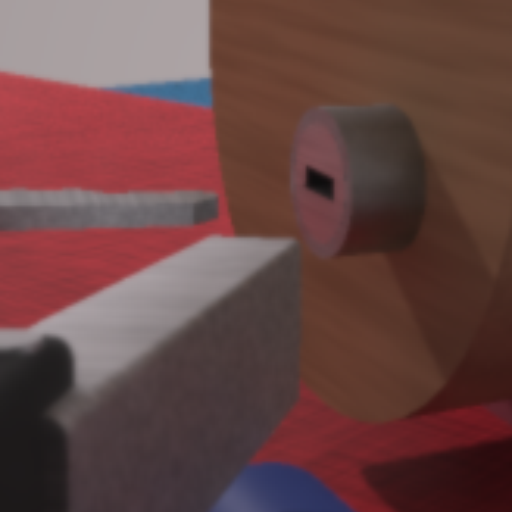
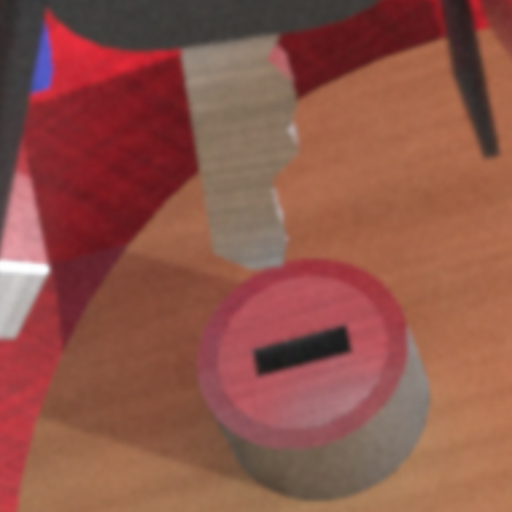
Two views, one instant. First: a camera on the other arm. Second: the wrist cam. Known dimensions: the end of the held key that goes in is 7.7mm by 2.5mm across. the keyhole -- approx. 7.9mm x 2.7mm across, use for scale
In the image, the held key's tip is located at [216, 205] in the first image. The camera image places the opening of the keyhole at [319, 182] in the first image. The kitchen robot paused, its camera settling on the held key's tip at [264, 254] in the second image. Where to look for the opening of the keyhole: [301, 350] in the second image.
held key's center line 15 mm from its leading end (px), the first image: [66, 208]
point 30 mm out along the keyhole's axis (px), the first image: [36, 201]
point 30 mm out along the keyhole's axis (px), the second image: [204, 134]
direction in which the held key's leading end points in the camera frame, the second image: [0.10, 0.63, 0.77]
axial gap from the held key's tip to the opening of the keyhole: 11.7 mm
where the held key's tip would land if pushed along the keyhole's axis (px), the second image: [299, 332]
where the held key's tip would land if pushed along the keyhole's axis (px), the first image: [318, 197]
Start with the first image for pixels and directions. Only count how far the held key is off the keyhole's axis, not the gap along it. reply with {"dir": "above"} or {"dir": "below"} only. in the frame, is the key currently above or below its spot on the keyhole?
{"dir": "below"}
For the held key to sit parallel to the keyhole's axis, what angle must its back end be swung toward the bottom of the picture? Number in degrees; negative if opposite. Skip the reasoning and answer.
3
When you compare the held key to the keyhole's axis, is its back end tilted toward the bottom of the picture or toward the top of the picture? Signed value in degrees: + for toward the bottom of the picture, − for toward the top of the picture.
-3
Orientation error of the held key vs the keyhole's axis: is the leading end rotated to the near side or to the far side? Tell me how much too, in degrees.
near side, 9°
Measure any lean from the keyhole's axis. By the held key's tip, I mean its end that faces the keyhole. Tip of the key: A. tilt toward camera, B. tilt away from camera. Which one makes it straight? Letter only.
B
